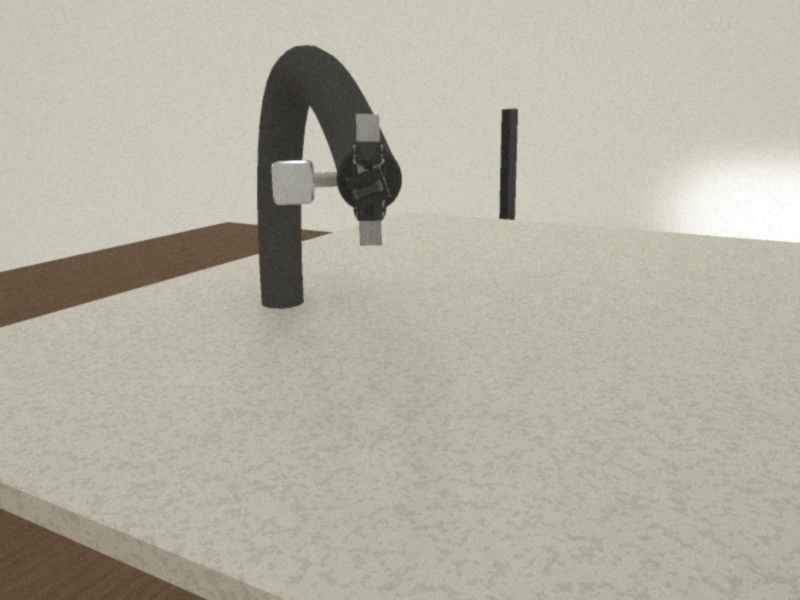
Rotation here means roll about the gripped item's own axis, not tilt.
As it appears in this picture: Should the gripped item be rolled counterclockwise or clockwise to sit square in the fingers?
Clockwise

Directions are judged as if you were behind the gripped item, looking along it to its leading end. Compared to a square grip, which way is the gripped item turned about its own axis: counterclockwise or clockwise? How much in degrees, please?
Clockwise, 19°

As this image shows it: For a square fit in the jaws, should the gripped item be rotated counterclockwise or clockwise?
Clockwise
